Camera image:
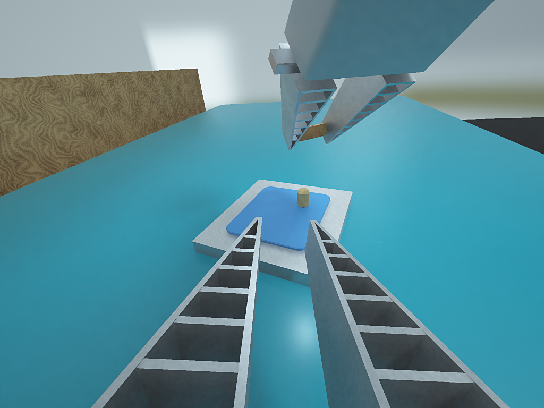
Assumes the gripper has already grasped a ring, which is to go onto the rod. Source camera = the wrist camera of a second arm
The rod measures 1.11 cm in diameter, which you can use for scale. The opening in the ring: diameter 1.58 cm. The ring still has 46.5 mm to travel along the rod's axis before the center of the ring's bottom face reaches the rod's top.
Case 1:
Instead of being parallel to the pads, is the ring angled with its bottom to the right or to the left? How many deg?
Unclear from this view: probably between 2° left and 33° right. I'd look again from closer, or from another side.

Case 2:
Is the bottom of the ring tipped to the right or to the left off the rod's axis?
right

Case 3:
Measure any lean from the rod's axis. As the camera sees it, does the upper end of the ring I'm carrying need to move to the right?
Yes

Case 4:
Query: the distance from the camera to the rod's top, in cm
21.1 cm

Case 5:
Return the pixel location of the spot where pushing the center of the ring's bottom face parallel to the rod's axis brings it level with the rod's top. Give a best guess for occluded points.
(307, 188)

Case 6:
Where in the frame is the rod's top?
(303, 189)

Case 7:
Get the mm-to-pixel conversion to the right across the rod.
1.1

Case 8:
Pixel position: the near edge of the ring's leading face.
(307, 139)

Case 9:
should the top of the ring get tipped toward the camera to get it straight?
yes

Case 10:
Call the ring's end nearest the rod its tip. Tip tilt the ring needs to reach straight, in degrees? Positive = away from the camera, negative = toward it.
+11°

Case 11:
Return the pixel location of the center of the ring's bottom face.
(307, 138)

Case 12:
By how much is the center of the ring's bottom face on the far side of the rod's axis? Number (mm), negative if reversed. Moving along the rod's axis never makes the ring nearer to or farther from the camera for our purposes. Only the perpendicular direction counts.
1.7

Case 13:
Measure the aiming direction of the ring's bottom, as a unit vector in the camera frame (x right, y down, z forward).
[0.22, 0.93, 0.31]

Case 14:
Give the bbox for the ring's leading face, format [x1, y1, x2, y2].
[288, 133, 327, 142]

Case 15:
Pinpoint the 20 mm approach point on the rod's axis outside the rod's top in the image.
(303, 169)

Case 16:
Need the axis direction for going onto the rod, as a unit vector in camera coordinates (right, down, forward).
[0.07, 0.85, 0.52]
